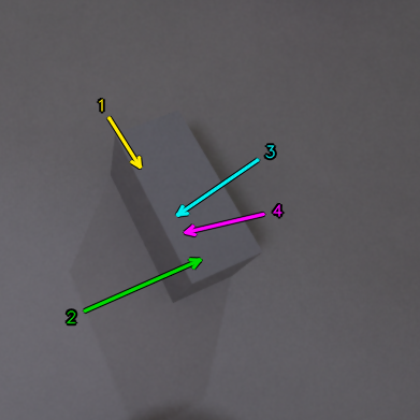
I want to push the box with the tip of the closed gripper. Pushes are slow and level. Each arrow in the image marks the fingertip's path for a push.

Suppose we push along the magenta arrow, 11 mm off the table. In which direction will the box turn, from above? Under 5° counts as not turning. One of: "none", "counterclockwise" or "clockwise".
clockwise
